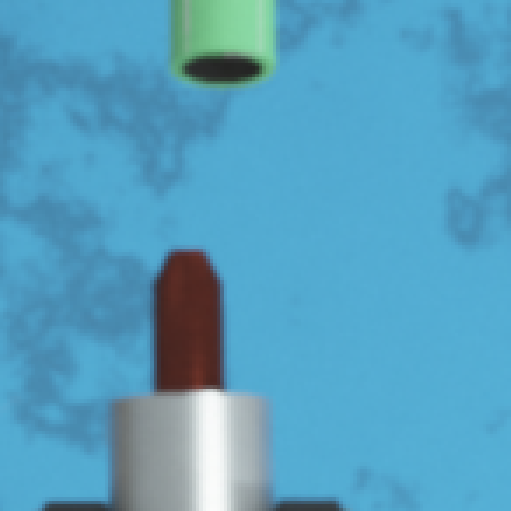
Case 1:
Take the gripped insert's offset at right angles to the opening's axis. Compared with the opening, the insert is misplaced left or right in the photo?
Left

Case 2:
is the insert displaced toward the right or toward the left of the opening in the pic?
toward the left

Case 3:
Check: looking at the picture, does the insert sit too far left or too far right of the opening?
Too far left
